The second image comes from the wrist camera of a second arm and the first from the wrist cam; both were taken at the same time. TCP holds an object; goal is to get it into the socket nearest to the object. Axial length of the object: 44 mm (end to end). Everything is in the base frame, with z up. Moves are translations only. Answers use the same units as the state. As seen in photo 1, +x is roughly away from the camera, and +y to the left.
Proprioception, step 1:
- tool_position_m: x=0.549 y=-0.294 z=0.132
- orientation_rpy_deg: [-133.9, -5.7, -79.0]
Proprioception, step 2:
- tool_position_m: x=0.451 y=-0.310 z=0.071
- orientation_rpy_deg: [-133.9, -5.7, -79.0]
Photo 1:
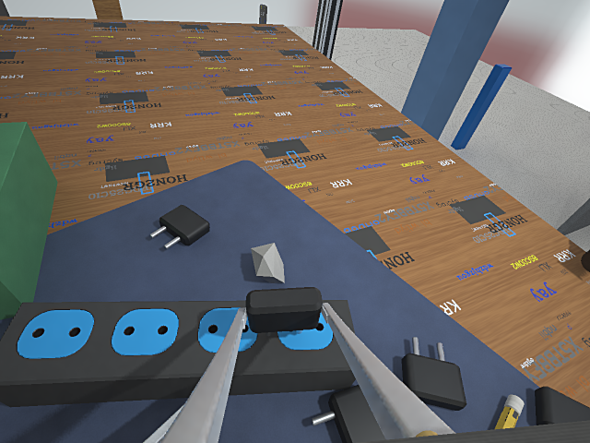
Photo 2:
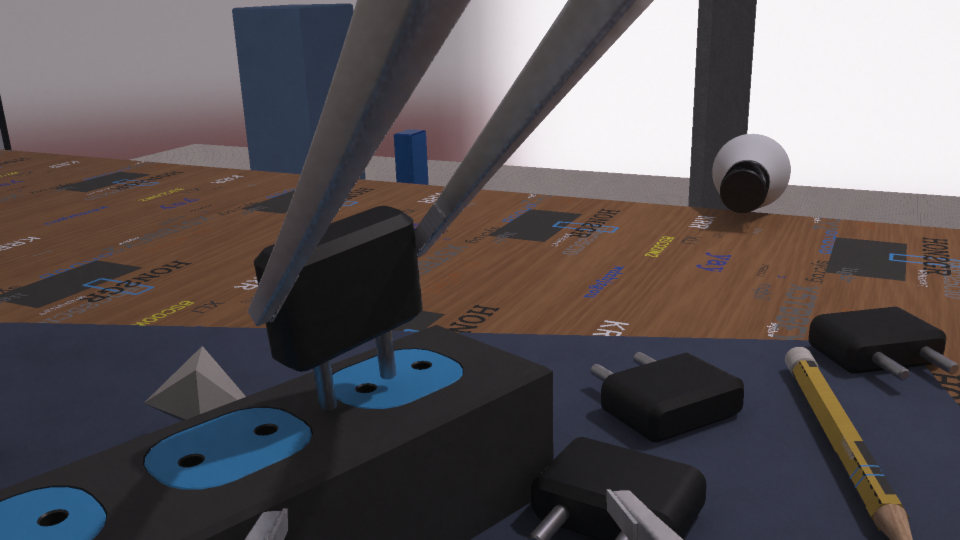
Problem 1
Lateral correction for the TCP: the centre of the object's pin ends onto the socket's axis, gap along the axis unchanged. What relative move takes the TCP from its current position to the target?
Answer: x=0.007 y=-0.013 z=0.000
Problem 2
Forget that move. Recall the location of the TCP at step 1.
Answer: x=0.549 y=-0.294 z=0.132
